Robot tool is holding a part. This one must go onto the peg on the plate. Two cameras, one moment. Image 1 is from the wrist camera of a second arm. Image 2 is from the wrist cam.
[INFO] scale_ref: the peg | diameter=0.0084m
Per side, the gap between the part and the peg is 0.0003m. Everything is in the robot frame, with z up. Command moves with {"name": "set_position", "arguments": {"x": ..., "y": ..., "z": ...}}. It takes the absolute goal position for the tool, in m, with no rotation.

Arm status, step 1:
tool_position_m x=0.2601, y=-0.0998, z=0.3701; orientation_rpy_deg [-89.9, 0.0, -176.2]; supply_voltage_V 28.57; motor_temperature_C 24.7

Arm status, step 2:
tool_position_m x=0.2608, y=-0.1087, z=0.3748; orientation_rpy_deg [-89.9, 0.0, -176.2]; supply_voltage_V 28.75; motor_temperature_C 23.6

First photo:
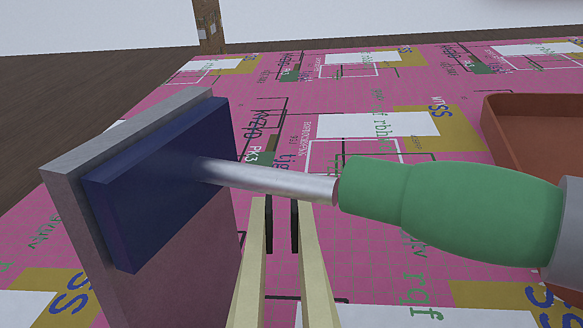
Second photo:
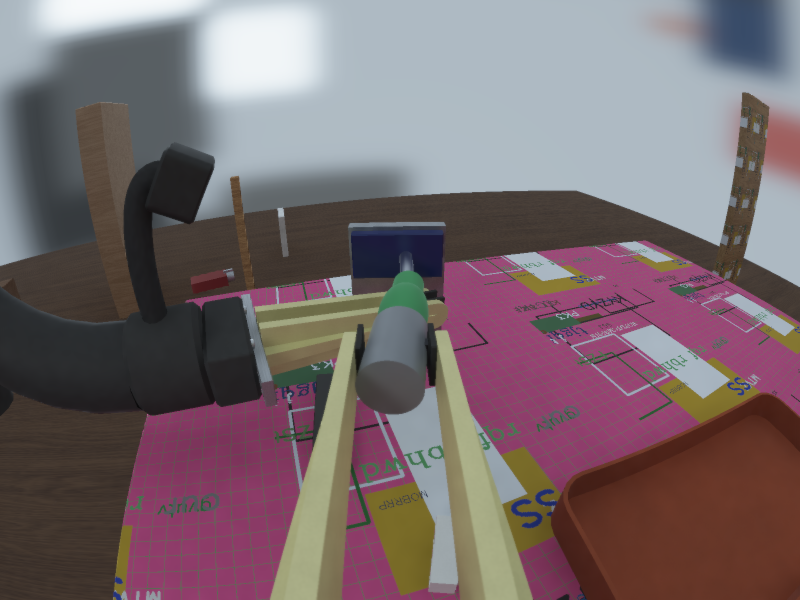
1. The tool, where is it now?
x=0.2608, y=-0.1087, z=0.3748
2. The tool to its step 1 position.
{"name": "set_position", "arguments": {"x": 0.2601, "y": -0.0998, "z": 0.3701}}
